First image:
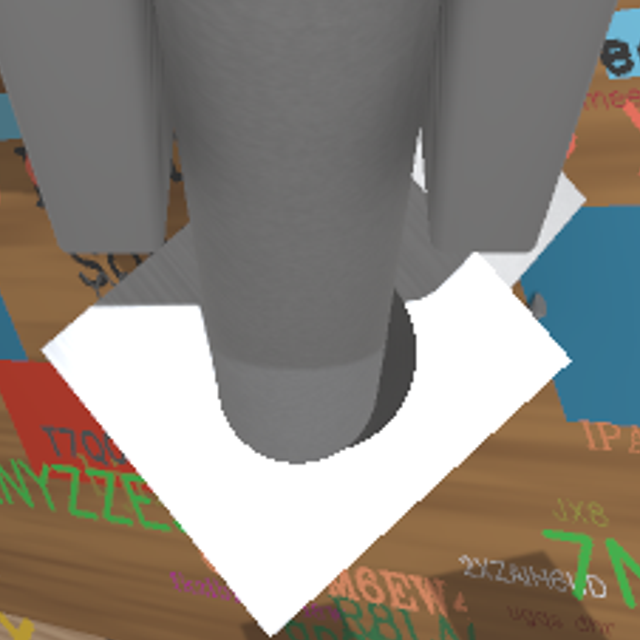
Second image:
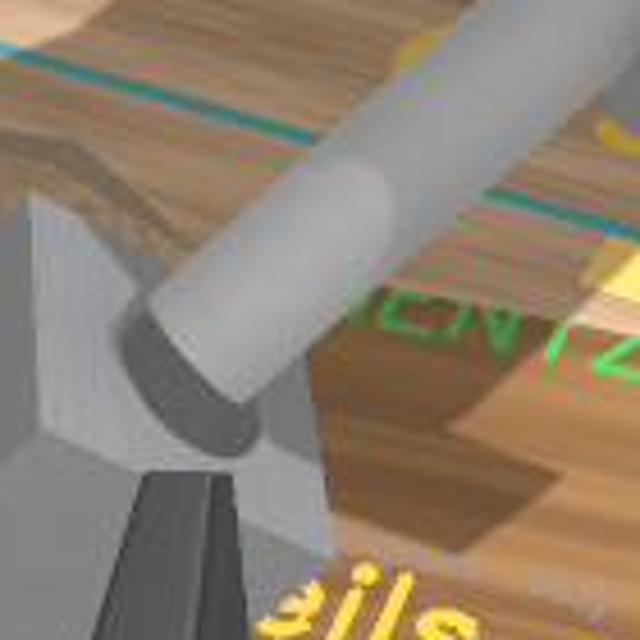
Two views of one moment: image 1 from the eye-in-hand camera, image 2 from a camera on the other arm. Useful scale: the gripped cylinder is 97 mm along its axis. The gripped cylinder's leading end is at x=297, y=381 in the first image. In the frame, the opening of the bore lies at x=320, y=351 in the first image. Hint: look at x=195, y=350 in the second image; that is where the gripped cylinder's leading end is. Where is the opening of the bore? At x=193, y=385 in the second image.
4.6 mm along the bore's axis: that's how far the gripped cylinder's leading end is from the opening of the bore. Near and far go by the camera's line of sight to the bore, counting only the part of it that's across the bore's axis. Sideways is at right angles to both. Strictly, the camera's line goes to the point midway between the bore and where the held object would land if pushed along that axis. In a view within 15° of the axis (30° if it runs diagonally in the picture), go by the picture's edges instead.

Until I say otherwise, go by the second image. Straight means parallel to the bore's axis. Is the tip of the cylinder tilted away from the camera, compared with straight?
No

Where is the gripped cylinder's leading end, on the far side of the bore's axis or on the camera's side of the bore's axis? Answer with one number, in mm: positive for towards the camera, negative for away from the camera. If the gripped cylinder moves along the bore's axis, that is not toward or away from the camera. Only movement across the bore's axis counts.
2

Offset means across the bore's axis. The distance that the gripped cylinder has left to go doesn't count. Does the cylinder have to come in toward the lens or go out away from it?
out
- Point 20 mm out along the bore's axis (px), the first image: x=329, y=368
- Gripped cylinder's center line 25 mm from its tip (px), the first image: x=297, y=281
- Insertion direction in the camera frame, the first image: [-0.02, 0.19, 0.98]
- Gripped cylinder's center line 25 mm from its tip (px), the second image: x=377, y=188
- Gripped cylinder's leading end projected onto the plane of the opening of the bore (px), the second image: x=168, y=375
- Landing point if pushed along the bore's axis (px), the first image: x=296, y=377
